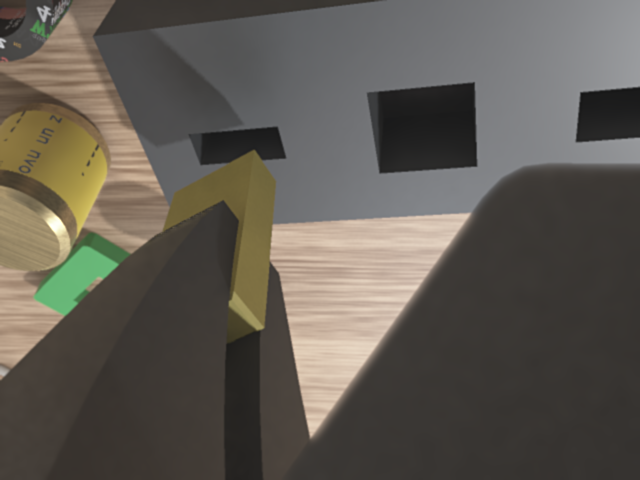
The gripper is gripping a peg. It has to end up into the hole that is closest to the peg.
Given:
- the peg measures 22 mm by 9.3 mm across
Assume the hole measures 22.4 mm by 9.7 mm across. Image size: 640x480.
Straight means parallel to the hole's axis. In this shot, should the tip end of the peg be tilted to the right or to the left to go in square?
It should be tilted to the right.
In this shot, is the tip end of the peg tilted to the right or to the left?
It's tilted to the left.
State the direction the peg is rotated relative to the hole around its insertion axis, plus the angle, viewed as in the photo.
counterclockwise, 20°
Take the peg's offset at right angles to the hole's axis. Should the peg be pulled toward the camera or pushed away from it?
pulled
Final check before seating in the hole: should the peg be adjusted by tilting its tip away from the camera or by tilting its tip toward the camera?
It should be adjusted by tilting its tip 13° toward the camera.
